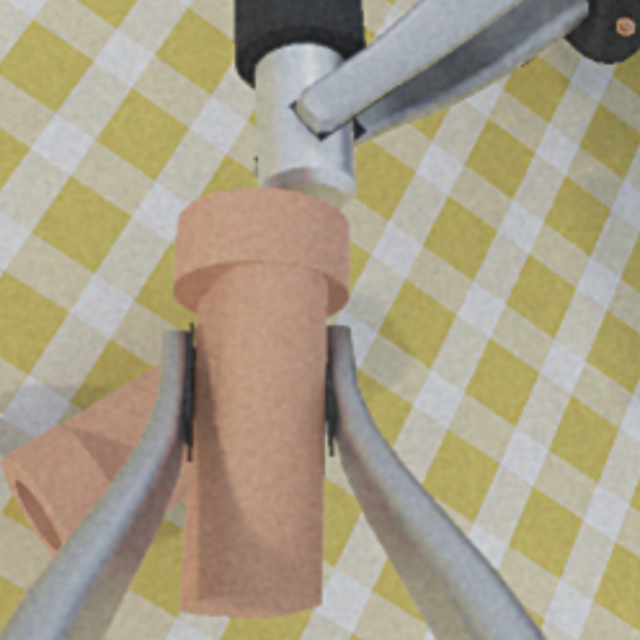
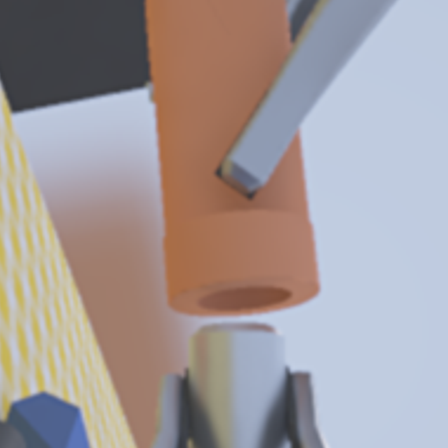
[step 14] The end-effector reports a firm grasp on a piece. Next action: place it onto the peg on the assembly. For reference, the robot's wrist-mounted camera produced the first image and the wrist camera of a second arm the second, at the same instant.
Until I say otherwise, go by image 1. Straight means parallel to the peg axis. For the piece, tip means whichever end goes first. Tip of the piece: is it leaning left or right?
Right.

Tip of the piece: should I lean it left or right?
Left.
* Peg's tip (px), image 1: (308, 201)
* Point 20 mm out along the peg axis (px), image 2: (234, 221)
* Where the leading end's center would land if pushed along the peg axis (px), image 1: (262, 189)
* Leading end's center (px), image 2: (244, 299)
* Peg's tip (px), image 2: (236, 328)
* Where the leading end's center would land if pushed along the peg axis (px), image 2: (245, 336)
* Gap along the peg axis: 7.2 mm
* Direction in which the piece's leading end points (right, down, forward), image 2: [0.10, 0.97, -0.21]
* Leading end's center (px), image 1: (263, 226)
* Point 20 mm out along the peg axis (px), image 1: (314, 304)
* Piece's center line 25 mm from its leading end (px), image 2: (232, 176)

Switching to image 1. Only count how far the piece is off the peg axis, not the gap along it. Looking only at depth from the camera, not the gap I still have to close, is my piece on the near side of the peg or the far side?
It's on the near side.
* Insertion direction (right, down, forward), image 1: [-0.05, -0.90, 0.44]
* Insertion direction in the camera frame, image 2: [0.03, 0.99, -0.17]

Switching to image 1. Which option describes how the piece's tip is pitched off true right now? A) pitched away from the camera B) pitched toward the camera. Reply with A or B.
B

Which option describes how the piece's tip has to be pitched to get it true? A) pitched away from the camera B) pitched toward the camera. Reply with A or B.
A
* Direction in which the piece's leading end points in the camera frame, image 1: [0.02, -0.92, 0.39]

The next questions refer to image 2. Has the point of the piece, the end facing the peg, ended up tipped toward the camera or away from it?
Toward the camera

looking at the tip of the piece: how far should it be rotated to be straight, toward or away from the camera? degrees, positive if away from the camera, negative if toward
+2°

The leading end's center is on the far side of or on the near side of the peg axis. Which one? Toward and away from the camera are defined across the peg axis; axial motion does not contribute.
Far side

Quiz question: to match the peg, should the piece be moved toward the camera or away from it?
Toward it
